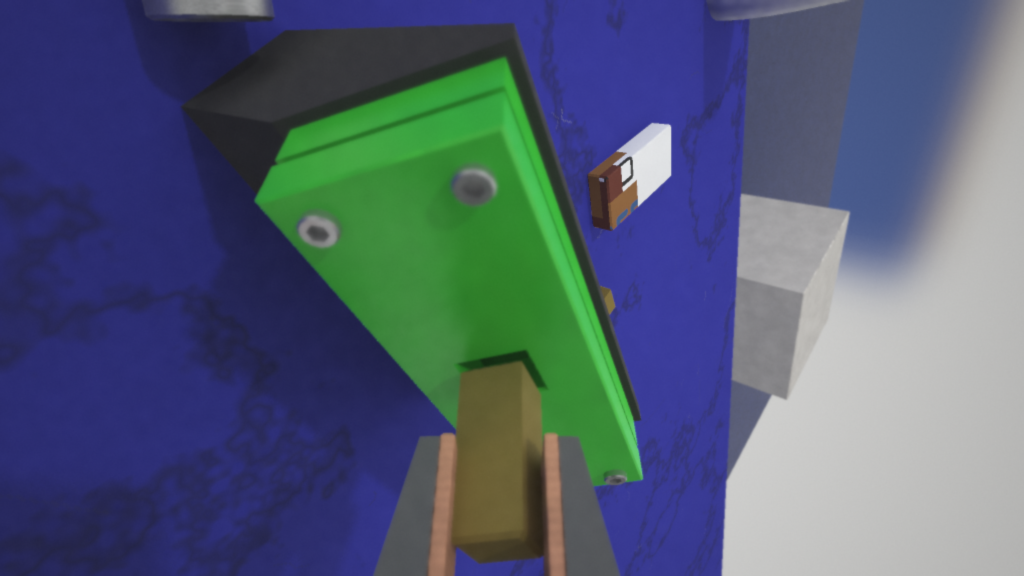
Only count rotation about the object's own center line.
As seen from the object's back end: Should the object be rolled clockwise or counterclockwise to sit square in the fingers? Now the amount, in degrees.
Clockwise, 18.9°

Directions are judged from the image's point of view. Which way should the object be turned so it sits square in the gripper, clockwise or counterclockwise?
Clockwise

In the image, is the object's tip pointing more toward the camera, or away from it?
Away

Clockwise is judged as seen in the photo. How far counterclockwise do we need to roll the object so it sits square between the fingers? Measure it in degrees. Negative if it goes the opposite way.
-18.9
